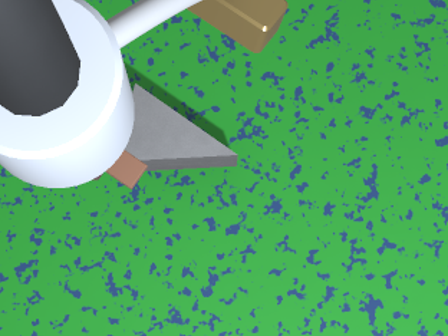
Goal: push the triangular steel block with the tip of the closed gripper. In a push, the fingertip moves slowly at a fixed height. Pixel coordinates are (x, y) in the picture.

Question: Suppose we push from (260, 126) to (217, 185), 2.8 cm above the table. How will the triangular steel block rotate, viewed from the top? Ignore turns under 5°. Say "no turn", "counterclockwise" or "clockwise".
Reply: clockwise
